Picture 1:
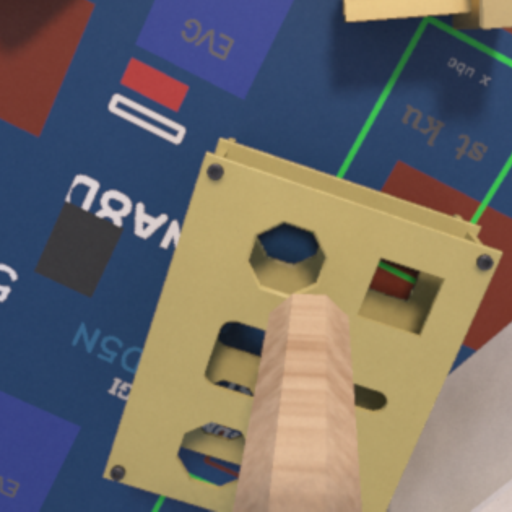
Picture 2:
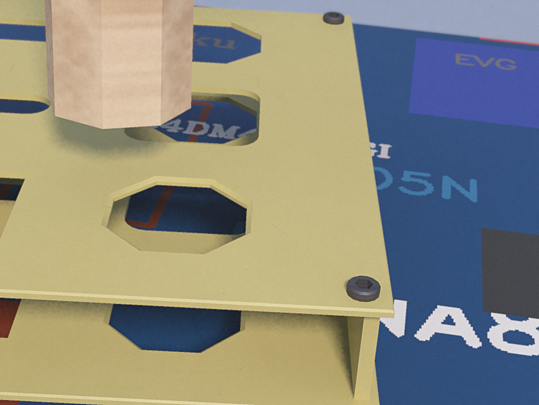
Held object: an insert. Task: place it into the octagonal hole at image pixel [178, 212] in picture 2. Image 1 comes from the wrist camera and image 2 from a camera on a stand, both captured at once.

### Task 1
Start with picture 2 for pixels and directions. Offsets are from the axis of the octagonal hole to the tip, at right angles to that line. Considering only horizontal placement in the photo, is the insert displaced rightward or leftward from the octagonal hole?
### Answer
It's displaced leftward.
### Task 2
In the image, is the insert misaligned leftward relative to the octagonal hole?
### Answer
Yes
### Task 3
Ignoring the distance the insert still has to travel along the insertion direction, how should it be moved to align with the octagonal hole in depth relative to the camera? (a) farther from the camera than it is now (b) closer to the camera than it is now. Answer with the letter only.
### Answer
b
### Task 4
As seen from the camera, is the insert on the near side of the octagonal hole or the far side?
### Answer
far
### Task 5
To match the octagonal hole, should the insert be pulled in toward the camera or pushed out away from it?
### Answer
Pulled in
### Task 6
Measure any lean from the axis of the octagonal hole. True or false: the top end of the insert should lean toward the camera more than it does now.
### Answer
True
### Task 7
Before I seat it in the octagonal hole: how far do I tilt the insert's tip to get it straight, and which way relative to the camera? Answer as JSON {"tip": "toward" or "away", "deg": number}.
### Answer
{"tip": "away", "deg": 4}
